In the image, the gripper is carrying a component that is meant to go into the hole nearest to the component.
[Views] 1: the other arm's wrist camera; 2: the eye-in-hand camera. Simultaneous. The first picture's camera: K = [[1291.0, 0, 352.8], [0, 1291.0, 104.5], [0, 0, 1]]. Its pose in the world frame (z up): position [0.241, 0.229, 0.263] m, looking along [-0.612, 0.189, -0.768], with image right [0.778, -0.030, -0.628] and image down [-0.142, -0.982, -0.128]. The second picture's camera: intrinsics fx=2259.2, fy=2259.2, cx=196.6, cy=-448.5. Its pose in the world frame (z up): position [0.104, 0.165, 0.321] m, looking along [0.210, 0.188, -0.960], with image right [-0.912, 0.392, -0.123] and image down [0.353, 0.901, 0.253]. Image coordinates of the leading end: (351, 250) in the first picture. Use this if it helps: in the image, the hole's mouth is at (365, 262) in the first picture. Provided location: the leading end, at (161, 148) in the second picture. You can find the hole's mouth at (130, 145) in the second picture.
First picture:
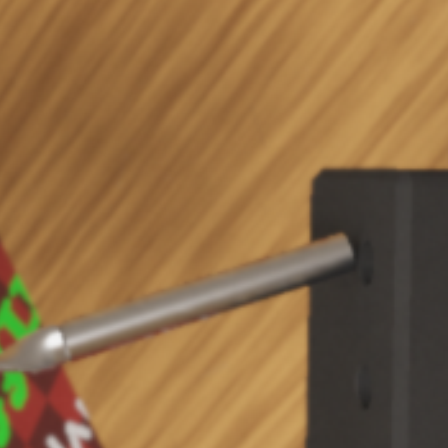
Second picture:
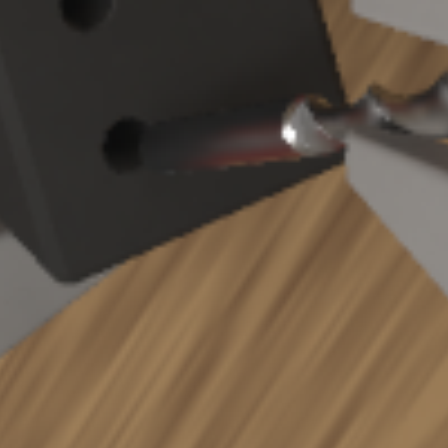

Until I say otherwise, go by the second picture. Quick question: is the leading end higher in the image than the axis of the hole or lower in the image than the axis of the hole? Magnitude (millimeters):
0.3 mm lower
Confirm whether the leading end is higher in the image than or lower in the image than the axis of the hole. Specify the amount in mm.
0.3 mm lower
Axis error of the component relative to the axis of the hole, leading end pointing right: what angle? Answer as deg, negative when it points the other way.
-1
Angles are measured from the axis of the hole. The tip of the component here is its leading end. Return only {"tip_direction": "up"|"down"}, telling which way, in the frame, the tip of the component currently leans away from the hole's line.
{"tip_direction": "down"}
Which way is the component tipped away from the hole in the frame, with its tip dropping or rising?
dropping
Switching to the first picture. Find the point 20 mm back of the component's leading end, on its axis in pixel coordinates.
(157, 312)
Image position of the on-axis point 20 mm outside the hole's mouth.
(164, 263)
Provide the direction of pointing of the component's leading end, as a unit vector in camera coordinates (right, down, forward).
[0.93, -0.27, 0.24]
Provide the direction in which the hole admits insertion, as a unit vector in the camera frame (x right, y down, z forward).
[0.94, 0.04, 0.34]
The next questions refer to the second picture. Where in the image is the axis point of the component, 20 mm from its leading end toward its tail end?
(260, 133)
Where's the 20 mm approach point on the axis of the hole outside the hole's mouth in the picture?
(226, 224)
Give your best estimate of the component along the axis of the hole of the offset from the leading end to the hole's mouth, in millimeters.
0.7
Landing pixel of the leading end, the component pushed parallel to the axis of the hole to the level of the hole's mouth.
(158, 145)
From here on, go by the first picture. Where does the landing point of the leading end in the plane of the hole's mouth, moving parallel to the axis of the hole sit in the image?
(357, 250)
